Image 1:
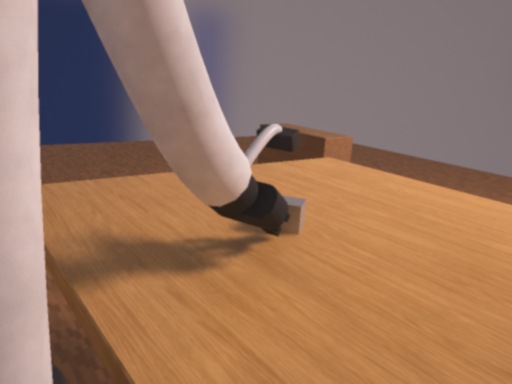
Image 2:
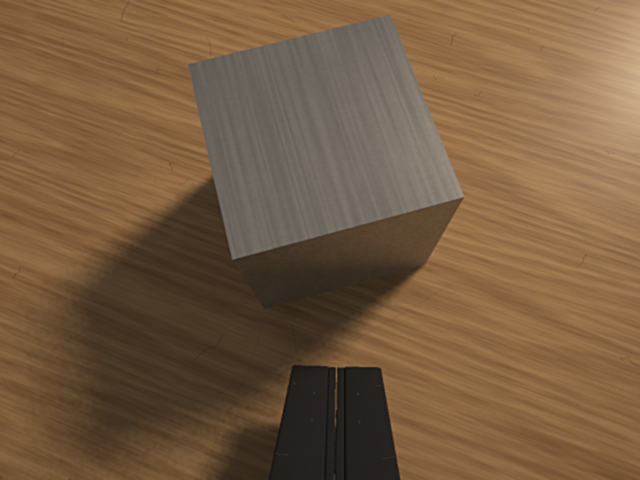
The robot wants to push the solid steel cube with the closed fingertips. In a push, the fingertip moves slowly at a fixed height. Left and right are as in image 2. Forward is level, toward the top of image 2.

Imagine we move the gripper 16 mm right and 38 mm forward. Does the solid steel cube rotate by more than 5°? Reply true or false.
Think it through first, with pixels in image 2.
The push goes from [336, 387] to [399, 231].
In image 2, it goes mostly up.
The center of mass is at [320, 176]. Projected to the push's height, it's at [322, 197].
The push's line passes right of the center of mass.
Pushing up, right of the center of mass, turns it counterclockwise.
Answer: true
